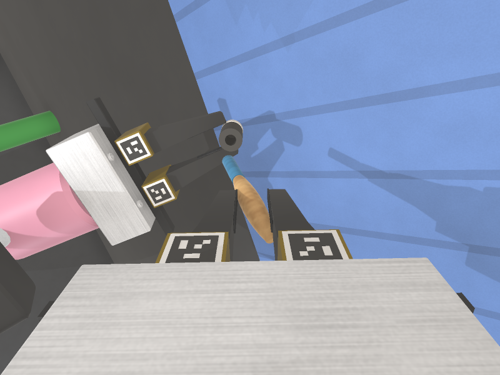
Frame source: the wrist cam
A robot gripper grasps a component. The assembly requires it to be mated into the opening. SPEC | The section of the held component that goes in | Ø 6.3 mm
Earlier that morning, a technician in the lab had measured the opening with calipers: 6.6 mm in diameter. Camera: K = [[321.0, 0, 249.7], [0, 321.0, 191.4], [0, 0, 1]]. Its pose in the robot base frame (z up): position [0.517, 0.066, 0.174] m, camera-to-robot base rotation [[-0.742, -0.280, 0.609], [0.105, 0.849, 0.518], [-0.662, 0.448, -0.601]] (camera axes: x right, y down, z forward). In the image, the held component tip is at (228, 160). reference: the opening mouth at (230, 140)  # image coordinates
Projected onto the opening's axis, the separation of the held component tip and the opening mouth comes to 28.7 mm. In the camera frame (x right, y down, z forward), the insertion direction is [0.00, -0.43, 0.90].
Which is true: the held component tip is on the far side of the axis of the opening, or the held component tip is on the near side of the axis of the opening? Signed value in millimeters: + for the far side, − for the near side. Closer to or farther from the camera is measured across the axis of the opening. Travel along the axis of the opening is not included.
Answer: 2.2
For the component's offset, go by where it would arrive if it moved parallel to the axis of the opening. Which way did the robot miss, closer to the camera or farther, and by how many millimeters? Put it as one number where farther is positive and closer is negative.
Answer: +2.2 mm
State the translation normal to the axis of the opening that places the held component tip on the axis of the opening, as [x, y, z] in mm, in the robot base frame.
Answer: [0.1, -2.2, -0.3]
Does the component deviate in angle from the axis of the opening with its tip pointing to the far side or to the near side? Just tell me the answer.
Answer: near side
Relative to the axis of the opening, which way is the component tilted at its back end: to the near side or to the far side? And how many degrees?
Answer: far side, 7°
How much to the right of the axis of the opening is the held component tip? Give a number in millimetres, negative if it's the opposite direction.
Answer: 0.5
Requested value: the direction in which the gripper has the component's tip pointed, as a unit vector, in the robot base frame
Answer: [0.86, -0.11, -0.50]
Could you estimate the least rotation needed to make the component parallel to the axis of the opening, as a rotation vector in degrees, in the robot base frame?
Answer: [8, 17, 10]
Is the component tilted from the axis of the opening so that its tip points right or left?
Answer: left
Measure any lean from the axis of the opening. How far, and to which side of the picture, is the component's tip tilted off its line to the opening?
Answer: 20° to the left
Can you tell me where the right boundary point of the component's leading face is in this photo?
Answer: (233, 160)
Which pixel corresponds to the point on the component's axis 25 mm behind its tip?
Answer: (242, 187)
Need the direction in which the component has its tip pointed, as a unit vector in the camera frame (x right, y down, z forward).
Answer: [-0.32, -0.56, 0.76]
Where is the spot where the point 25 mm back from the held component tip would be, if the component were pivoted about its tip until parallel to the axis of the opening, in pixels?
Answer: (224, 179)
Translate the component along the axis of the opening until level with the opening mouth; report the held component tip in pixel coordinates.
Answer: (230, 143)
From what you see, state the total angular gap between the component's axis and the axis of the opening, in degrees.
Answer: 21°
